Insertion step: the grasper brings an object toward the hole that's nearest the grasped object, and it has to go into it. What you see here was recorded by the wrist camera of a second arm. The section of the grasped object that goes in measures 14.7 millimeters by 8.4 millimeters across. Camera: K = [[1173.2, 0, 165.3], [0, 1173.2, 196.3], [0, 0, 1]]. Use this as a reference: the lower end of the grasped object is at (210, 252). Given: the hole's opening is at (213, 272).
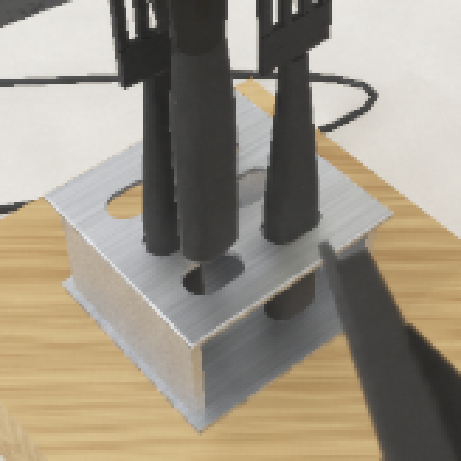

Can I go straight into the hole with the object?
Yes. It's lined up and straight, so push it straight in.
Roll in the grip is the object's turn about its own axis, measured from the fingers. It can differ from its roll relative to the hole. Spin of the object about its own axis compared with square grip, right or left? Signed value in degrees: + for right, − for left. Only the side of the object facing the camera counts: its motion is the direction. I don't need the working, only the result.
+13
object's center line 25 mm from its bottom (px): (206, 176)
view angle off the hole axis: 40°
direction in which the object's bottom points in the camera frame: [0.06, 0.68, 0.73]
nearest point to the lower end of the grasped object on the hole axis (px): (211, 251)
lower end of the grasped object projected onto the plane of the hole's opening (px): (211, 273)
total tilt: 0°
